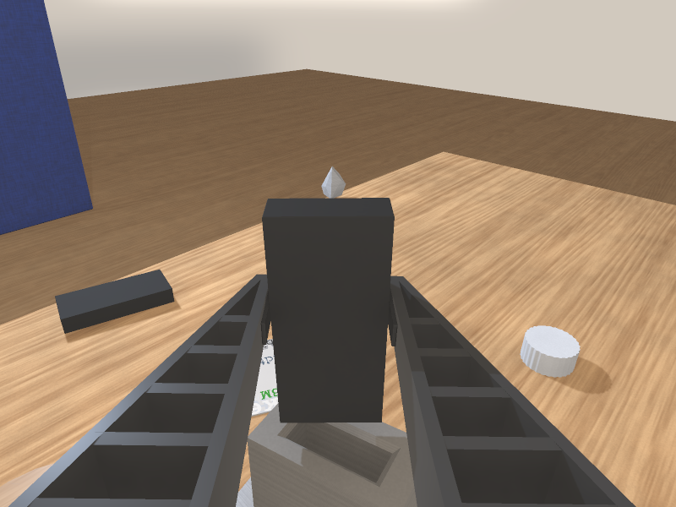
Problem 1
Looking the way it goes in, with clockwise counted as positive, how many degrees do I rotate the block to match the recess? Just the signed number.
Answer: +30
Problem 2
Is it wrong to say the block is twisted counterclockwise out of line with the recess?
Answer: No
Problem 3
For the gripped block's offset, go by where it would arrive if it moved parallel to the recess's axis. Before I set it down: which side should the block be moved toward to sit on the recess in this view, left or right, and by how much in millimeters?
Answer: Right, 2.4 millimeters
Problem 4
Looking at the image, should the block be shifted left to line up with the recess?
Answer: No
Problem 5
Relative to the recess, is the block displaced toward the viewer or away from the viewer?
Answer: Away from the viewer
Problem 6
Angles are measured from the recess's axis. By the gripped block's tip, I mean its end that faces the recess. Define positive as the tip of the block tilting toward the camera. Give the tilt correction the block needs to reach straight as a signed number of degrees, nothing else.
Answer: 2
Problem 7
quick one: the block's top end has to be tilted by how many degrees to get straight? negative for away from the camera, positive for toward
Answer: -2°
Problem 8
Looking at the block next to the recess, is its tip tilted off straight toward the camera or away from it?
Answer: Its tip is tilted off away from the camera.
